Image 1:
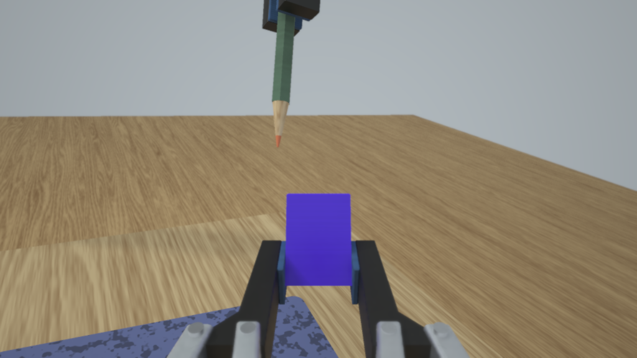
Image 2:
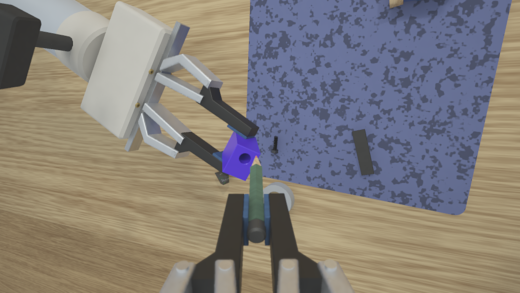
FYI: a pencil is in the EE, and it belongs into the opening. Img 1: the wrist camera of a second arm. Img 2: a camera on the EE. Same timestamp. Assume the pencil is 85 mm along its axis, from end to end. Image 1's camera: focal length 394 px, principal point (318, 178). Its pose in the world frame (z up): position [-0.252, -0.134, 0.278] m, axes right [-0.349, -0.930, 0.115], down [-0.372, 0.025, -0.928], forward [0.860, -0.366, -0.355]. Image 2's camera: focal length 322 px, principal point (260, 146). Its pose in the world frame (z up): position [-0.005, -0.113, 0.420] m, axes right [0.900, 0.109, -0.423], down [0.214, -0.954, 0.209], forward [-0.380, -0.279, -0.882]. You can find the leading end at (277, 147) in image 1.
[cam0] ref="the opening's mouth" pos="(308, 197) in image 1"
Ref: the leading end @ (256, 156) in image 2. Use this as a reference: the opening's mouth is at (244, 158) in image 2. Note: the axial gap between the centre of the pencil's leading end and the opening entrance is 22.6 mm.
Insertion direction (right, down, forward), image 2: [-0.12, -0.38, 0.92]
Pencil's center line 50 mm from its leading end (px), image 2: (256, 194)
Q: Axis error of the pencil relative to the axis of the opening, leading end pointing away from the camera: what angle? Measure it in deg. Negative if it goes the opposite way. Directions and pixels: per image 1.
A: 5
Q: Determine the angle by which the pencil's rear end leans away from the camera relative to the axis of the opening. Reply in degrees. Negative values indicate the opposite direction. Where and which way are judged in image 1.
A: -5
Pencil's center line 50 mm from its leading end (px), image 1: (285, 39)
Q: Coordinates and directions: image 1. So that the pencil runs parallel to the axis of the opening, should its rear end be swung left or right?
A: Left
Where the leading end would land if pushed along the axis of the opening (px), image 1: (276, 197)
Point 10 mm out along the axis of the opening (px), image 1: (308, 174)
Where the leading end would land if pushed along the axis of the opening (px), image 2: (253, 143)
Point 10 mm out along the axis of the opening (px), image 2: (245, 164)
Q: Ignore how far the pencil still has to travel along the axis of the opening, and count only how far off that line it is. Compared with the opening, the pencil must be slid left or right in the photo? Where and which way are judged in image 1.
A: Right
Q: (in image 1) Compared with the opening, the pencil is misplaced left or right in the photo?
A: Left
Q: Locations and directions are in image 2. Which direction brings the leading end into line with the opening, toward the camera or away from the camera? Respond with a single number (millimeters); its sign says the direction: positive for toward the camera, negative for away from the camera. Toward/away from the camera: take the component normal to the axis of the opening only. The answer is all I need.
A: -11
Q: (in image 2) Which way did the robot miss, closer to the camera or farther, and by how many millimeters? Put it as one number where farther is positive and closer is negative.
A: -11 mm
